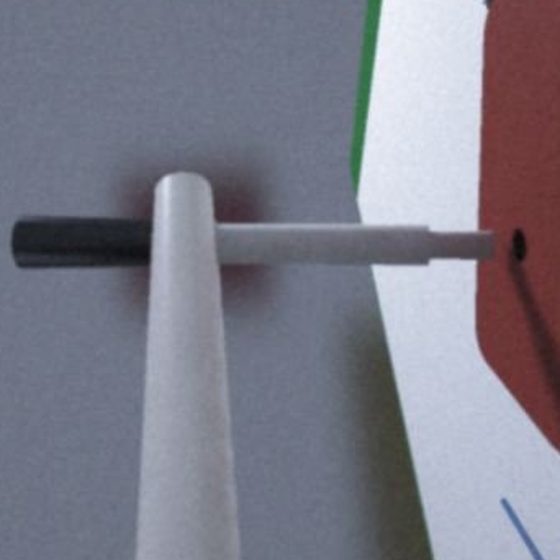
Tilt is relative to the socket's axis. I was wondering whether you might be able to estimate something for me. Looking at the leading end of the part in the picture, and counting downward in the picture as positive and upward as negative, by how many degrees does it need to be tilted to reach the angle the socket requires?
-4°

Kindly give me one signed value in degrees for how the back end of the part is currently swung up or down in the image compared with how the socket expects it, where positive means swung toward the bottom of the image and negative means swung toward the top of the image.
-4°

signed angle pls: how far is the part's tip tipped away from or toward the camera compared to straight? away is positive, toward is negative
-6°

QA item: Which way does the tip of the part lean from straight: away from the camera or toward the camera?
The tip leans 6° toward the camera.

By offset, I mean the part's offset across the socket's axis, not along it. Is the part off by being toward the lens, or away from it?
Away from the lens, 5.4 mm.

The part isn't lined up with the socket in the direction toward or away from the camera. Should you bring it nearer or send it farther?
Nearer
